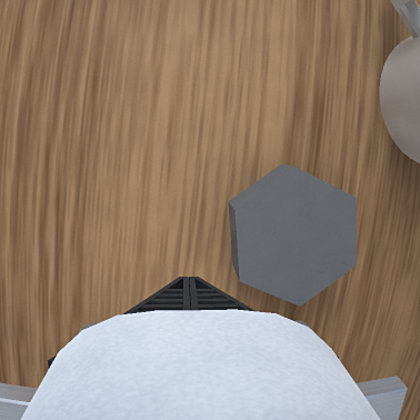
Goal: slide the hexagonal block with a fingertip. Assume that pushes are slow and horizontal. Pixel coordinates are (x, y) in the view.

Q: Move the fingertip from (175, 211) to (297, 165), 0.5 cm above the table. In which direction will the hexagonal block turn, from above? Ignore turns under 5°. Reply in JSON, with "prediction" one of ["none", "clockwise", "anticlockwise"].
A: {"prediction": "clockwise"}
